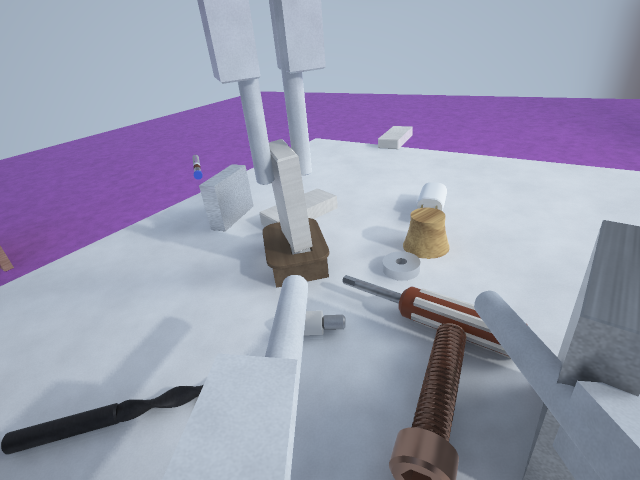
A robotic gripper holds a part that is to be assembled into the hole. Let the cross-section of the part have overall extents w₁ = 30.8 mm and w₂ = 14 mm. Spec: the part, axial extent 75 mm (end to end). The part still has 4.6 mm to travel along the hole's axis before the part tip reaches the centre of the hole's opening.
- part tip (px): (296, 239)
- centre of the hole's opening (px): (298, 241)
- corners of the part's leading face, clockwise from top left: (283, 232), (297, 227), (310, 247), (296, 252)
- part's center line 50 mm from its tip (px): (286, 182)
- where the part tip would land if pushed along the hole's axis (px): (297, 244)
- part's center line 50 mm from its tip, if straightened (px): (288, 178)
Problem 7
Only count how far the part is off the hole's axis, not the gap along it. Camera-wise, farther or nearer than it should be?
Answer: Nearer
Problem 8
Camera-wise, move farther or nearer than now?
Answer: Farther
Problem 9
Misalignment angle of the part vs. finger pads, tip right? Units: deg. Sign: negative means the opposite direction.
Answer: +3
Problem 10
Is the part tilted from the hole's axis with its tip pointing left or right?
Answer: right
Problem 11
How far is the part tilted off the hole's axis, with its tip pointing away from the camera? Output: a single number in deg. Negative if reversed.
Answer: +8
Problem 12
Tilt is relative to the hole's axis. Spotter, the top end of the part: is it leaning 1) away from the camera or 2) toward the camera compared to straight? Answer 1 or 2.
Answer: 2
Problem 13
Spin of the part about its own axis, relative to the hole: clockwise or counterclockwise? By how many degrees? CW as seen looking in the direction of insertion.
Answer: counterclockwise, 11°
